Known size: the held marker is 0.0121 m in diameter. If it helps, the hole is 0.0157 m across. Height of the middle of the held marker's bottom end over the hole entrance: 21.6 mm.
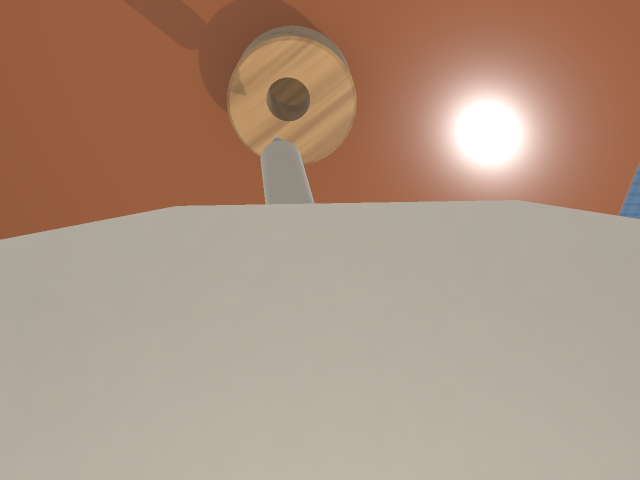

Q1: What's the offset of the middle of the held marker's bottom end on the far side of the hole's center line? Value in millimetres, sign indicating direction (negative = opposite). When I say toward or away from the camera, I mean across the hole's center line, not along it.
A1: +7.0
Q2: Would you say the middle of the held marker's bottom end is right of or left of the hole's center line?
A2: left
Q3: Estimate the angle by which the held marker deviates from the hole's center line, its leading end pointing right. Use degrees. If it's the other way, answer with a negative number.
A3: -7
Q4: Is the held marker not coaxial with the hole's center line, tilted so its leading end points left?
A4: yes
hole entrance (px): [288, 99]
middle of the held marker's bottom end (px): [276, 138]
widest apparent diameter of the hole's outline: 44 px
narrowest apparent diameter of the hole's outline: 43 px
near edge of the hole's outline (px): [291, 77]
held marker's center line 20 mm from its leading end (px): [281, 163]
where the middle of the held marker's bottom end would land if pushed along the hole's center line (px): [279, 117]
